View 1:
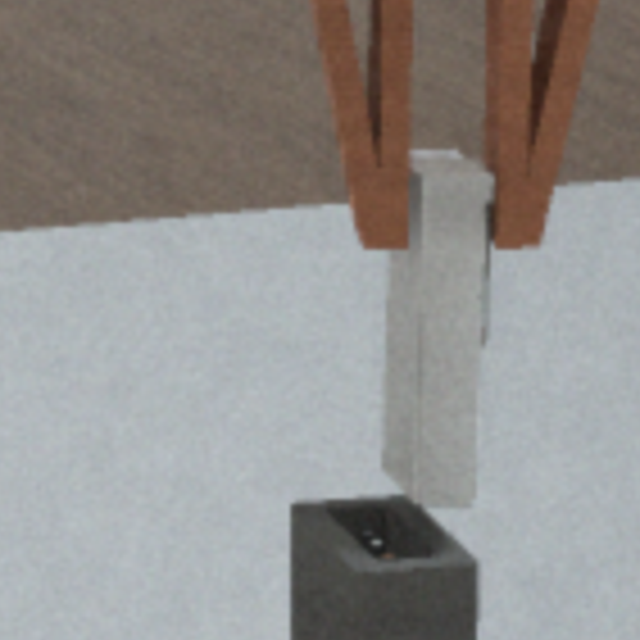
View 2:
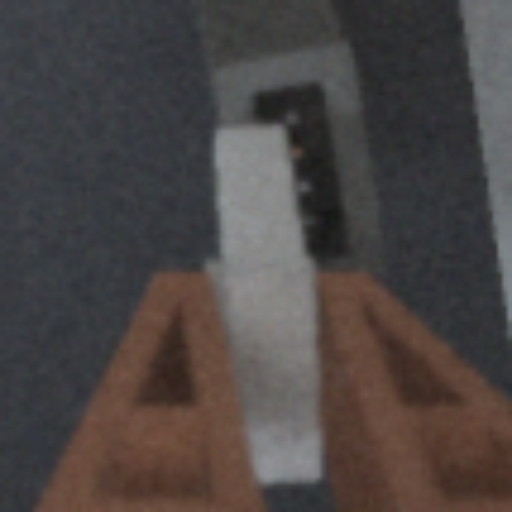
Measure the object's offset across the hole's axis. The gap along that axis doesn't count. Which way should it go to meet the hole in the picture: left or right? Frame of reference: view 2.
Right
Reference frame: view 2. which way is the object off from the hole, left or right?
left
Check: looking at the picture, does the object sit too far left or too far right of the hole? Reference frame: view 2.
Too far left
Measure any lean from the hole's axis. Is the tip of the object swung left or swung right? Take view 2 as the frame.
It's swung right.
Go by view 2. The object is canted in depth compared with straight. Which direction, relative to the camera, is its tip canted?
Toward the camera
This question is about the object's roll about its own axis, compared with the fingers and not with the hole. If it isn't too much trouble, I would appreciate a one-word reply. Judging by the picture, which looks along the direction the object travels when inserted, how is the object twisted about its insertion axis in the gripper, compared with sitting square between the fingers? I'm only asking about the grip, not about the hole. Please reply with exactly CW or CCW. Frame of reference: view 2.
CCW
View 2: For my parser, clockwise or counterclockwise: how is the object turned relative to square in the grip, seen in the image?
counterclockwise
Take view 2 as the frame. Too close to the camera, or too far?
Too far.
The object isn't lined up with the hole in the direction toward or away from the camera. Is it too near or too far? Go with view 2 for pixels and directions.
Too far
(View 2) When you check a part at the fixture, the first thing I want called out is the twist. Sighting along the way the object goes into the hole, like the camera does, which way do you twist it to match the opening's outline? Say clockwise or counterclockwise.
counterclockwise
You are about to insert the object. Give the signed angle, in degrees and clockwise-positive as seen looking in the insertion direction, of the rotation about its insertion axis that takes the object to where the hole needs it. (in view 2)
-7°
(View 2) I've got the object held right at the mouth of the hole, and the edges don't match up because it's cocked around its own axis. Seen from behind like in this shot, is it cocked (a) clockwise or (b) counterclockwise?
a
